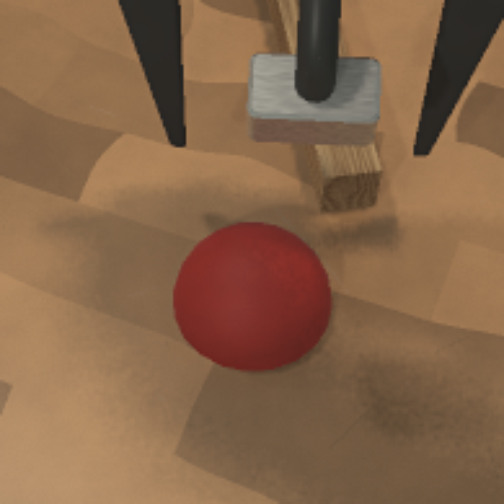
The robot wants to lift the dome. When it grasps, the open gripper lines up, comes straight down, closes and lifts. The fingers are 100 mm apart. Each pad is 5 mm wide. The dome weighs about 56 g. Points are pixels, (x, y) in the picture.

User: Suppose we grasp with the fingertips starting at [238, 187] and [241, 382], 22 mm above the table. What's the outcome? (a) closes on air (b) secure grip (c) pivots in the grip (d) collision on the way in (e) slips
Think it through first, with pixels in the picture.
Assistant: Way in: clear.
The fingers overlap it by 13 mm from their tips.
They meet a corner or a slope.
That's too steep for friction to hold.
Answer: e
